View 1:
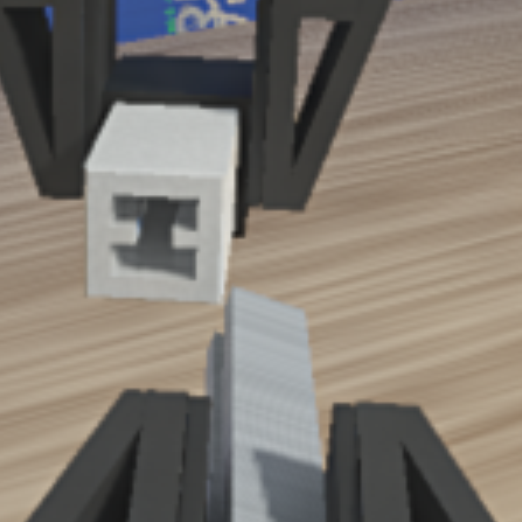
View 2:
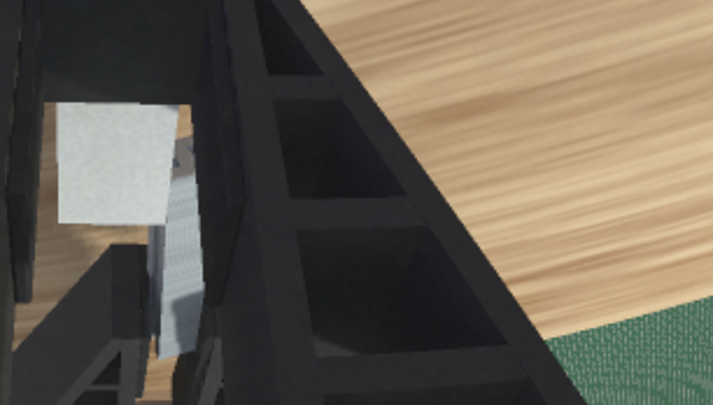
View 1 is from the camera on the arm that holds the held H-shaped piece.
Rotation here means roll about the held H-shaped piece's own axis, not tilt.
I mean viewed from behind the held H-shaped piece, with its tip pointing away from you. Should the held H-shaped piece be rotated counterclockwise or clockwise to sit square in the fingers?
counterclockwise

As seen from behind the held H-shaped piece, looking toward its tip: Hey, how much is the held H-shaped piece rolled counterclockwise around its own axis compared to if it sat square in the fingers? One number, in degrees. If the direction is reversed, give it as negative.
-17
